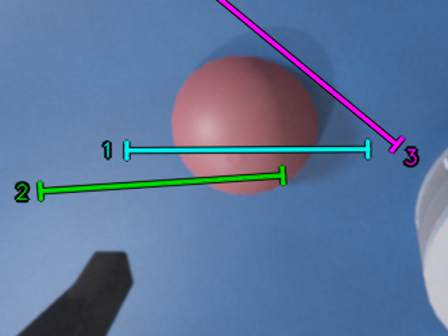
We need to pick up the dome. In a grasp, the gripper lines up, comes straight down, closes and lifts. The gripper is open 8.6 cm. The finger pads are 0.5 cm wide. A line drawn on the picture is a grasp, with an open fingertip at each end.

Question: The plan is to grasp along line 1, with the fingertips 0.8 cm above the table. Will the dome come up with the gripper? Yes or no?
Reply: Yes
